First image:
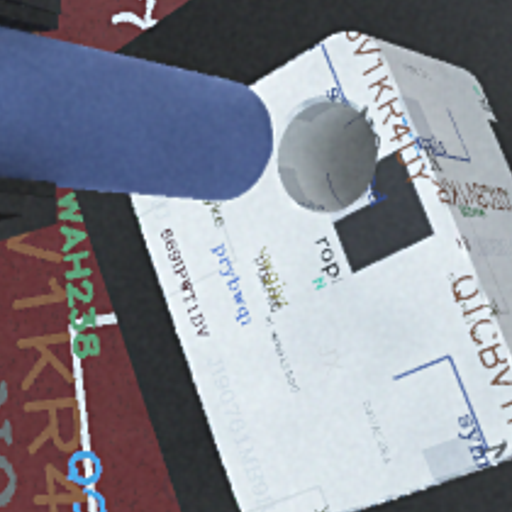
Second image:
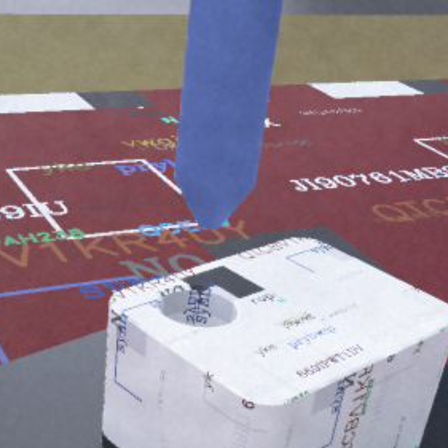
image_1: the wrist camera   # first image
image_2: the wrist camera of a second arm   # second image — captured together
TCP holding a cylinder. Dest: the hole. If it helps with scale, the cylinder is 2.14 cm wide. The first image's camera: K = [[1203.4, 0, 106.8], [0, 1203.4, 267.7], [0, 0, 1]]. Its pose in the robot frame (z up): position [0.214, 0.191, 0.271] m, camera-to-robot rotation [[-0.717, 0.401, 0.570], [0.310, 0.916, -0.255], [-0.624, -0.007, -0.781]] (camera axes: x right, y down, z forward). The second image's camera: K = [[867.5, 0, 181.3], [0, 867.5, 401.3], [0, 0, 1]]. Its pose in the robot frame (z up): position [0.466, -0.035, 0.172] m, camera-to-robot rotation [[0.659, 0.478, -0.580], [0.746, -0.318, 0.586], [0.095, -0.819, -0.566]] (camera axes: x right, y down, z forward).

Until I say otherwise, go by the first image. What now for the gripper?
It's lined up and straight, so guide it straight in.
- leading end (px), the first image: [259, 147]
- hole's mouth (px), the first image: [323, 156]
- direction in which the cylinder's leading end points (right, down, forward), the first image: [0.63, 0.01, 0.78]
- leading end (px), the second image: [209, 225]
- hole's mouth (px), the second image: [198, 305]
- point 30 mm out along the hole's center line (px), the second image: [210, 205]
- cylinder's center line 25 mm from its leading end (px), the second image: [220, 132]
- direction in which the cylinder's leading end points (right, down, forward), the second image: [-0.10, 0.82, 0.57]
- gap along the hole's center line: 24.4 mm
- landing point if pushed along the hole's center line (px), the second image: [199, 305]
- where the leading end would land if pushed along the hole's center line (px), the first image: [323, 157]
